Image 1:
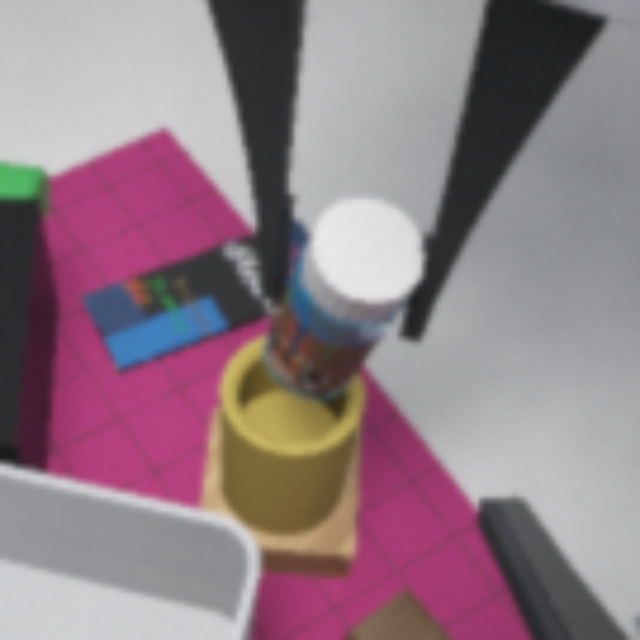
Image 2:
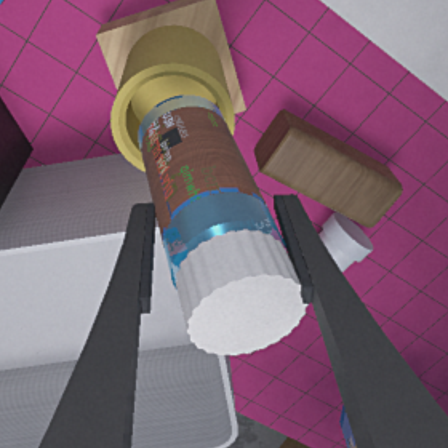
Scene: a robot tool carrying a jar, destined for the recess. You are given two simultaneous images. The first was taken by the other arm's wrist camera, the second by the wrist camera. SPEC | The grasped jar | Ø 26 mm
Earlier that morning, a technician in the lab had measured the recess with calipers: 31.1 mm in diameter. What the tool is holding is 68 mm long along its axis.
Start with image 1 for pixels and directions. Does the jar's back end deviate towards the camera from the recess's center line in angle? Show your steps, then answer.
Leading end at [309, 357]
50 mm back along its center line: [350, 283]
If it were straight, that would be at [325, 238]
The difference has a component of 36.4 px towards the camera
At about 3.35 px/mm, that's 36.4 / 3.35 = 10.9 mm
Its back end leans asin(10.9 / 50) = 13° that way, so its leading end points away from the camera
=> Yes
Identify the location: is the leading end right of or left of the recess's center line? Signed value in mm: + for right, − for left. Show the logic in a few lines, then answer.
Leading end at [309, 357], recess at [293, 391]
Gap along the axis ≈ 13.6 mm
Pushed straight in, it lands at [305, 384]
Its miss has a component of 11.7 px right
Scale that way ≈ 3.58 px/mm
Offset = 11.7 / 3.58 = 3.3 mm
=> 3.3
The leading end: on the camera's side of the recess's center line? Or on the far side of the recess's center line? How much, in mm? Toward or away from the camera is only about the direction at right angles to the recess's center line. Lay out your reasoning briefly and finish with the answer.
Image 1: leading end at [309, 357], recess at [293, 391]
Image 2: leading end at [180, 129], recess at [173, 123]
Let g be the gap along the axis, d the offset away from image 1's camera, and s the offset to the right in image 1
s ≈ 3.3 mm
In image 1 it looks 9.7 mm out along the axis: 0.53 g + 0.85 d - 0.01 s = 9.7
In image 2 it looks 1.8 mm out along the axis: 0.39 g - 0.89 d - 0.25 s = 1.8
Solving: g = 13.6 mm, d = 3.0 mm
=> Far side, 3.0 mm
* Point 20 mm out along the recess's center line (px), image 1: [298, 351]
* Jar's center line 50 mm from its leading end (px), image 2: [224, 251]
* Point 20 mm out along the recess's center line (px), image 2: [172, 150]
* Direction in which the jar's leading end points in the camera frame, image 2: [-0.21, -0.59, 0.78]
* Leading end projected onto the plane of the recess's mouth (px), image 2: [180, 113]
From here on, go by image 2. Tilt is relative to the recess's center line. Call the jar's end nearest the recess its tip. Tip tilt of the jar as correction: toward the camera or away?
As correction, the tip should be tilted 10° away from the camera.
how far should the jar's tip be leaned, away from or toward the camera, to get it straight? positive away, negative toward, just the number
+10°
